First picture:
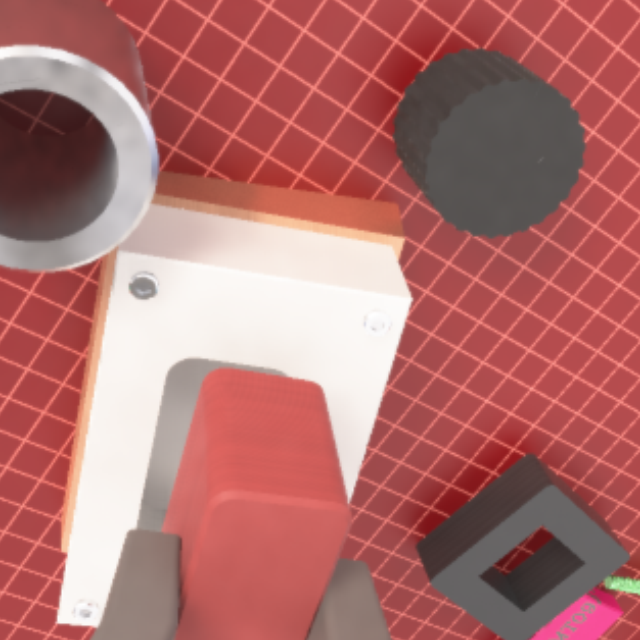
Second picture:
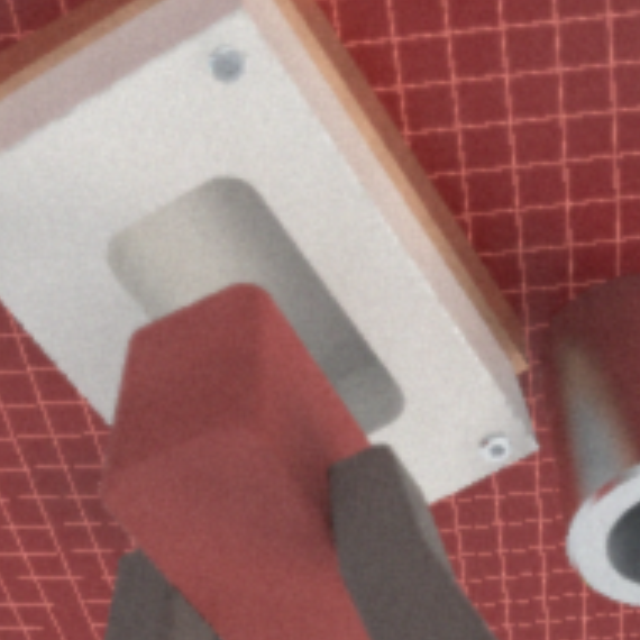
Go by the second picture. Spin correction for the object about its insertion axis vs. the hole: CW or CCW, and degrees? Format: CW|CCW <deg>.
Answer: CCW 2

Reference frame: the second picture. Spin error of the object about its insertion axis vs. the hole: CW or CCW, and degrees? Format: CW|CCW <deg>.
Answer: CW 2

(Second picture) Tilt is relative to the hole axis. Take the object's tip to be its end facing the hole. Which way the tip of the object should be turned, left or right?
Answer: It should be turned to the left.

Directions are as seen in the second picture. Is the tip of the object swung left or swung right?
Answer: It's swung right.

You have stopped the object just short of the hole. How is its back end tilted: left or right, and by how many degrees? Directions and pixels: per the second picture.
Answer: Left, 3°

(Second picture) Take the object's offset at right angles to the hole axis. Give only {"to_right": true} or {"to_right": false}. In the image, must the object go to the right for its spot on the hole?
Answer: {"to_right": false}

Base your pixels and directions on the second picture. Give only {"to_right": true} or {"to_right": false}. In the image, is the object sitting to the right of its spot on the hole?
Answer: {"to_right": true}

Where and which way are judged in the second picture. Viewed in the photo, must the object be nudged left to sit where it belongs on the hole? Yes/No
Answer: Yes

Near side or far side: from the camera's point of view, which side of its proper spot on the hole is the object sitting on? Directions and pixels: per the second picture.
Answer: Far side

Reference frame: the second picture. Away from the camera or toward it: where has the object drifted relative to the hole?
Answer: Away from it

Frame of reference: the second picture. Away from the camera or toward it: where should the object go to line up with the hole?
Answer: Toward it
